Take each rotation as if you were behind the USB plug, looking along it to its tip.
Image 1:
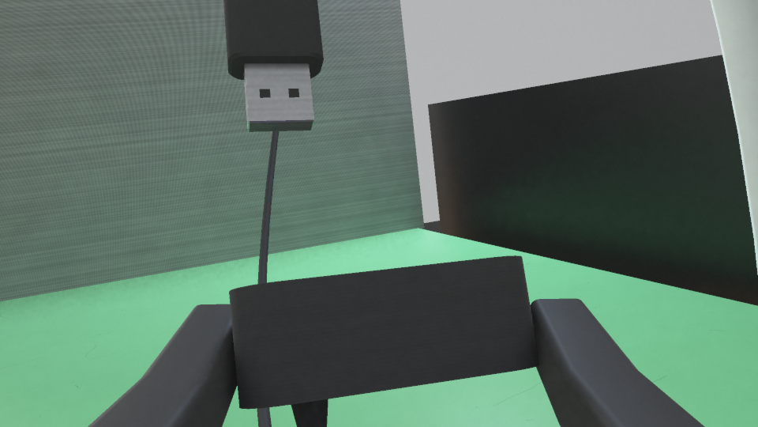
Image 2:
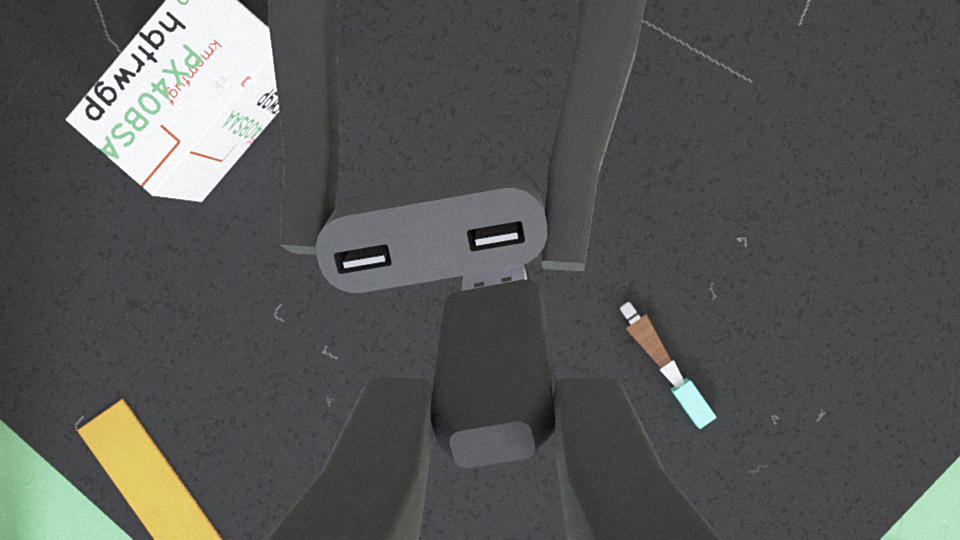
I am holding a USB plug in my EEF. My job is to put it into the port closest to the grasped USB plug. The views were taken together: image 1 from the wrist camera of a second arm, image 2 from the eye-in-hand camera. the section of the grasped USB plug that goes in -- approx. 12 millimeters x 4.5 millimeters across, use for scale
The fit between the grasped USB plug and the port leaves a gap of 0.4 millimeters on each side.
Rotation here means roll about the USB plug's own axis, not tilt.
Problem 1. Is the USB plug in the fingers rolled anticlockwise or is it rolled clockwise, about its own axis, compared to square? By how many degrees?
anticlockwise, 12 deg
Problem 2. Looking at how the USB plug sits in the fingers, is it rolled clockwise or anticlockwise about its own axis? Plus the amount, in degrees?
anticlockwise, 12 deg
